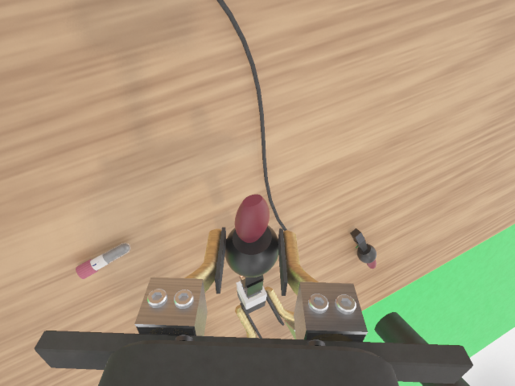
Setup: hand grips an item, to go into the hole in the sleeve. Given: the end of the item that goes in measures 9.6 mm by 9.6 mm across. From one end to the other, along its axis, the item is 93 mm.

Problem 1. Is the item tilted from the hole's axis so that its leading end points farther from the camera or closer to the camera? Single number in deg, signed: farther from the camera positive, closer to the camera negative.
0

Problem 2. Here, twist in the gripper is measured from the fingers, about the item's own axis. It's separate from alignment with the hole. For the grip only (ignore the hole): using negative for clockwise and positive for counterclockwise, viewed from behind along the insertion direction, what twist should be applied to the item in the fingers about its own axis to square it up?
-27°

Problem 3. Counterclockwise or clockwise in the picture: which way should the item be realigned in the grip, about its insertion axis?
clockwise

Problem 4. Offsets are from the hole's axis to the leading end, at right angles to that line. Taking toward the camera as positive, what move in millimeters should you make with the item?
-4.6 mm

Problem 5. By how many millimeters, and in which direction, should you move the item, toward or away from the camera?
4.6 mm away from the camera

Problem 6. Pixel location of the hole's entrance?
[251, 288]

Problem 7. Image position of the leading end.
[251, 286]

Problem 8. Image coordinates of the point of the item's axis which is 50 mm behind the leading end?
[251, 252]

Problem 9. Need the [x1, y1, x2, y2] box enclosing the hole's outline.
[241, 278, 261, 298]

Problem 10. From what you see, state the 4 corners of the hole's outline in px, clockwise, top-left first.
[241, 284], [254, 278], [261, 292], [247, 298]

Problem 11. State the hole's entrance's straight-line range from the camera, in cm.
20.2 cm

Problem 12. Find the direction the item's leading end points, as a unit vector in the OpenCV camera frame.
[0.01, 0.54, 0.84]

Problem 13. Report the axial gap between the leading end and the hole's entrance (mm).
19.1 mm

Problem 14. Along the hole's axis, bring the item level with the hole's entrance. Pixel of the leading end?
[251, 295]

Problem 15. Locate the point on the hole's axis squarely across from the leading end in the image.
[251, 278]
